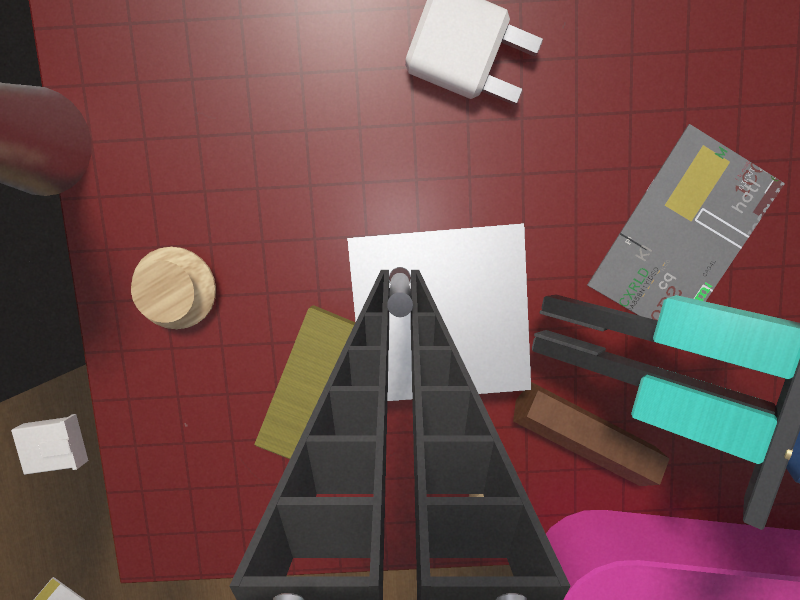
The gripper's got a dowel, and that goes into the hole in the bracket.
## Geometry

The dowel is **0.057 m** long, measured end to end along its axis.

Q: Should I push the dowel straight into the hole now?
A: Yes. It's lined up and straight, so slide it straight in.

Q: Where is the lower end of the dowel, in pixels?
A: (399, 281)

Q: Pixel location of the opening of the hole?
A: (399, 278)

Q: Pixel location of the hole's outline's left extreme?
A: (389, 278)

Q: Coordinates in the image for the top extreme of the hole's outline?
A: (399, 267)

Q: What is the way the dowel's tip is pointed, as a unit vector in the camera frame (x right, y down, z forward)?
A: [0.00, -0.15, 0.99]

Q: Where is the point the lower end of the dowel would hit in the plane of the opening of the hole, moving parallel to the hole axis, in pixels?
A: (399, 277)

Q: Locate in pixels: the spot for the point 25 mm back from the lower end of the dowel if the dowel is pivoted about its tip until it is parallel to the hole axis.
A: (399, 290)

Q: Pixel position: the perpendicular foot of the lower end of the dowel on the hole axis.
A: (399, 282)

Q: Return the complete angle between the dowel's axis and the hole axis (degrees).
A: 0.1°
